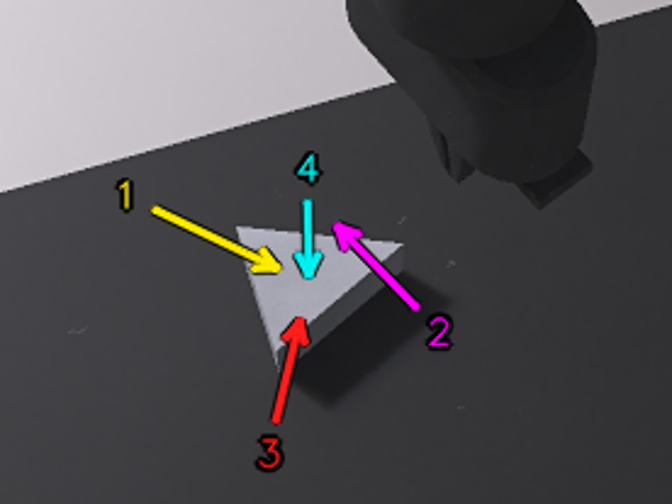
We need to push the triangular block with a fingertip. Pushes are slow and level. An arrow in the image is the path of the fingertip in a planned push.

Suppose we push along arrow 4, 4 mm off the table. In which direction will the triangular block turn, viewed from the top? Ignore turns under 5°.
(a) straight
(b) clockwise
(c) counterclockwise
a
